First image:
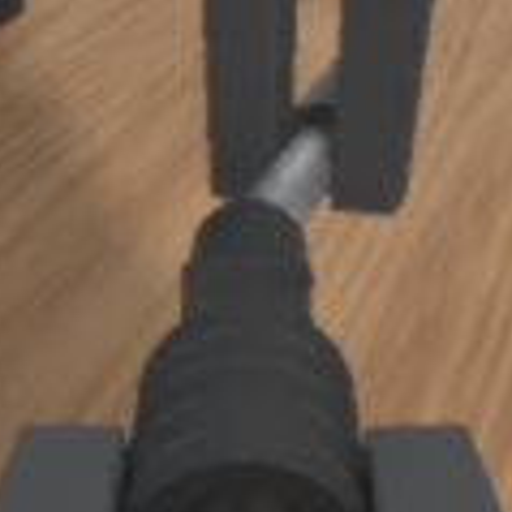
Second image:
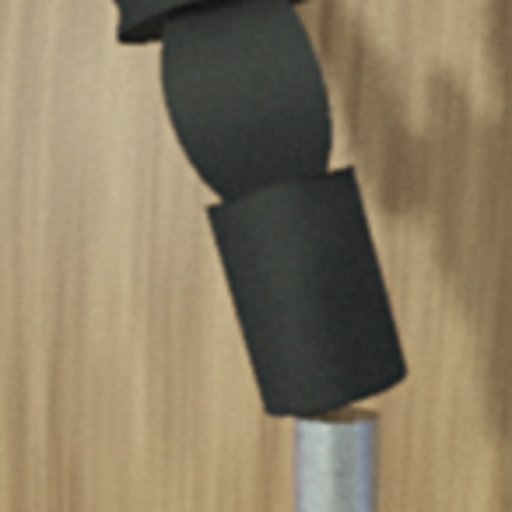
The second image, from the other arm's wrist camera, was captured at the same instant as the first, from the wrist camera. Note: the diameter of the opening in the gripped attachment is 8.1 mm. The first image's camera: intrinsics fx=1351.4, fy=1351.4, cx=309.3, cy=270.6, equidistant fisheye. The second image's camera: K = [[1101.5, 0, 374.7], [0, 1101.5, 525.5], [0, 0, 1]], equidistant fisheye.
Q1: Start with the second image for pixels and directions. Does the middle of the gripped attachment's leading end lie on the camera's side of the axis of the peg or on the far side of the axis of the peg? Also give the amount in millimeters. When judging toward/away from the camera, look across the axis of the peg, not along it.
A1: 0.2 mm to the far side
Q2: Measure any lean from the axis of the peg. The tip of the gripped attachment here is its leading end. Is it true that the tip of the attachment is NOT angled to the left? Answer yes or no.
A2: yes
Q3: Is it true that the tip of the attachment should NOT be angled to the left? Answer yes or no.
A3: no
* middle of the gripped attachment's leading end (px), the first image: (249, 251)
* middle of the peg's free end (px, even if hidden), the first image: (253, 244)
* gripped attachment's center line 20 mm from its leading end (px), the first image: (247, 333)
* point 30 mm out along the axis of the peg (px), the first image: (163, 372)
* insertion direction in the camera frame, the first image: [0.24, -0.40, 0.88]
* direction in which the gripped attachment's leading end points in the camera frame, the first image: [-0.03, -0.40, 0.91]
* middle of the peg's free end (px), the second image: (336, 414)
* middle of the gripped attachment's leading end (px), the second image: (337, 393)
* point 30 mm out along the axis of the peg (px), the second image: (340, 56)
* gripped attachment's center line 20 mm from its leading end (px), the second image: (272, 164)
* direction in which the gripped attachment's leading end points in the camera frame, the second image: [0.26, 0.91, 0.32]
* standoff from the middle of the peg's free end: 1.8 mm
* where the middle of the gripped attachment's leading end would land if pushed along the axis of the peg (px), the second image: (336, 414)
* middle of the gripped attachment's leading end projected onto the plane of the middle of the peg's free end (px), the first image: (253, 245)
